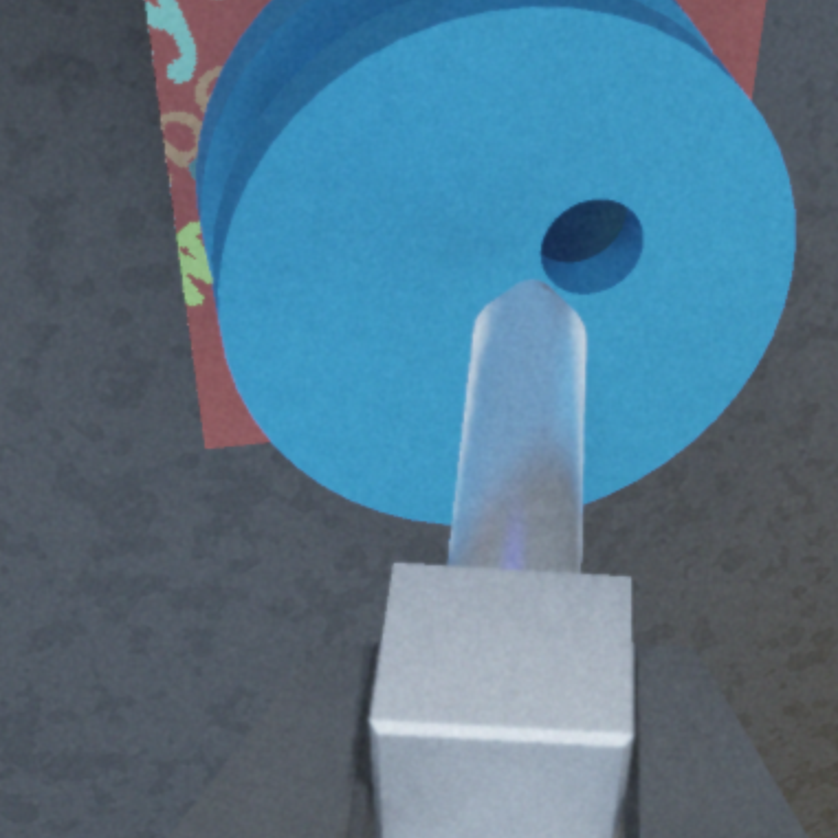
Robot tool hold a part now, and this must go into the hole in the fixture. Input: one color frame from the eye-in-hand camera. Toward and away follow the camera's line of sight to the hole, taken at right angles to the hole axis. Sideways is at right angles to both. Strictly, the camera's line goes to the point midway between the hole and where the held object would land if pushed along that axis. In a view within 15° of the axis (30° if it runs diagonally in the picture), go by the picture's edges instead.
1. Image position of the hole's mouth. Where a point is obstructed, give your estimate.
[592, 247]
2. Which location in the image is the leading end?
[532, 301]
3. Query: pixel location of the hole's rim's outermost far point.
[610, 287]
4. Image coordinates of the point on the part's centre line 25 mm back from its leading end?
[520, 484]
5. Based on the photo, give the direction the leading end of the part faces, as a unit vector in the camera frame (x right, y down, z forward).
[0.00, -0.71, 0.70]
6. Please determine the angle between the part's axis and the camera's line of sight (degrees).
34
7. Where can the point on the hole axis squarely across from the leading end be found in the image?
[614, 291]
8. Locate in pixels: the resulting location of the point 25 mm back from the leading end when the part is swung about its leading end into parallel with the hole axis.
[610, 476]
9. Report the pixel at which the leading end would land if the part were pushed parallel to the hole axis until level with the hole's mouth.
[512, 256]
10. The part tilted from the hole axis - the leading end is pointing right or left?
right
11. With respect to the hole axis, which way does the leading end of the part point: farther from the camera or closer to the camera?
farther
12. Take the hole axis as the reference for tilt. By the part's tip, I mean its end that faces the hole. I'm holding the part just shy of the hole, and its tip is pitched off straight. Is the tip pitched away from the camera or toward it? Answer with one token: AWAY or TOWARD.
AWAY
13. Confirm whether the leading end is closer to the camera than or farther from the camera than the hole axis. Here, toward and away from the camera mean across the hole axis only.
closer
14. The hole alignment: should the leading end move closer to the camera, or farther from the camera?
farther
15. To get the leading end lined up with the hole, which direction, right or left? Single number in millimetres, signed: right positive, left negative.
7
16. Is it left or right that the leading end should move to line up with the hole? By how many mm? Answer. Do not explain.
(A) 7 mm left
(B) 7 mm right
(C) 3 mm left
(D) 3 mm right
B
